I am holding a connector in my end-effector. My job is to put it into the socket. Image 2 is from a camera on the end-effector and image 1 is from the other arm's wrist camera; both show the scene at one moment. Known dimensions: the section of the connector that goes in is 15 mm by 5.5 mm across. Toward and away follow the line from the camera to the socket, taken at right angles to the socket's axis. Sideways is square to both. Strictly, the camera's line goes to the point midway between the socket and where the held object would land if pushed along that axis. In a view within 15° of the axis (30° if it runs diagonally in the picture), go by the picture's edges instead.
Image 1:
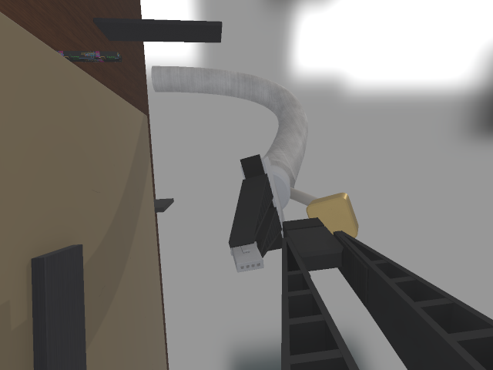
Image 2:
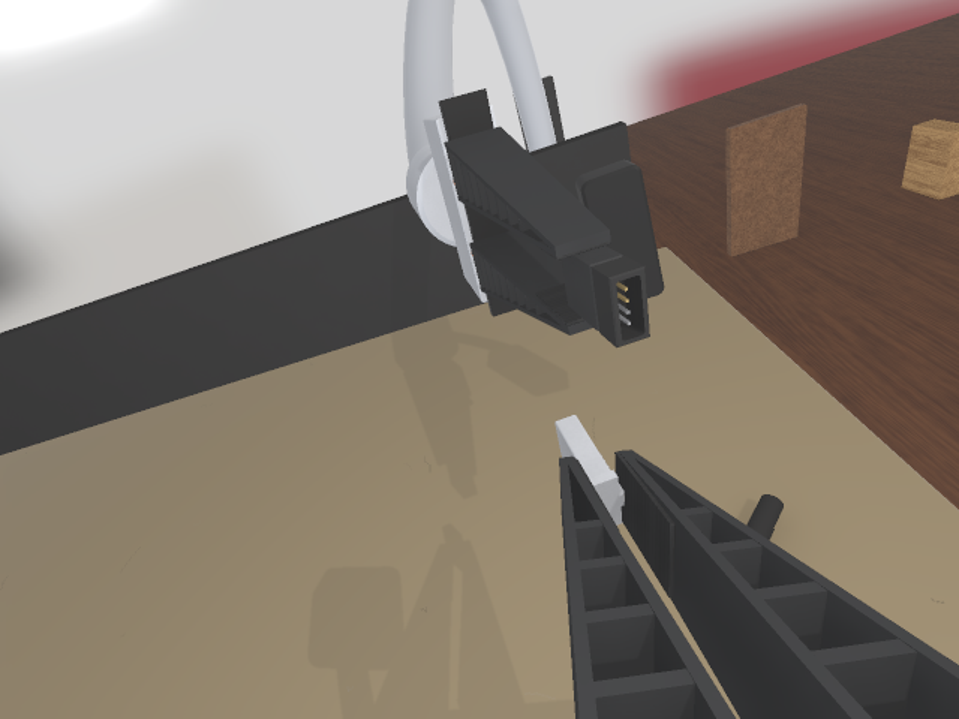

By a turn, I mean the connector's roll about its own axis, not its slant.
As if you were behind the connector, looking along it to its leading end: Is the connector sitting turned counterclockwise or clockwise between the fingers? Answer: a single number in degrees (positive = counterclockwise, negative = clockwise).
11
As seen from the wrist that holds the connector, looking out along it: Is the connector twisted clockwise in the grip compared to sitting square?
No
